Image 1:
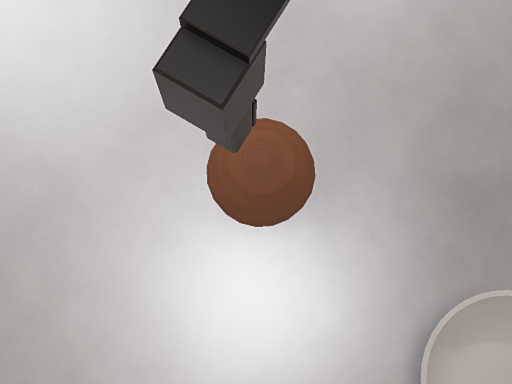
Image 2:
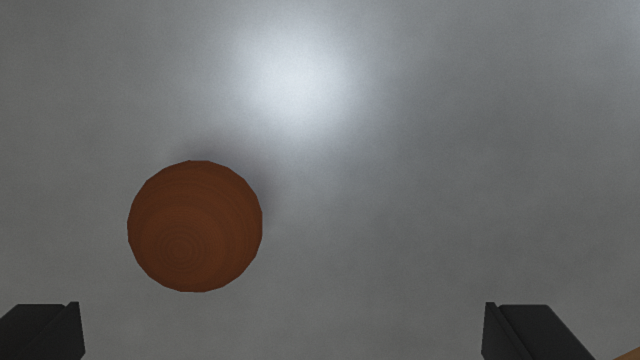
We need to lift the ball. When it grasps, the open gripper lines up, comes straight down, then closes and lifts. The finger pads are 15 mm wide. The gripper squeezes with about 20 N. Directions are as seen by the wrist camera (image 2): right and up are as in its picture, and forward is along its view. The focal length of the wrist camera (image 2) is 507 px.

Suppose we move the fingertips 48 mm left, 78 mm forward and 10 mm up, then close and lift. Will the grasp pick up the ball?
No.

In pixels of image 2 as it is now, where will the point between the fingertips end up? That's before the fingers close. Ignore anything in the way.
[180, 248]

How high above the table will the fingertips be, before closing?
52 mm
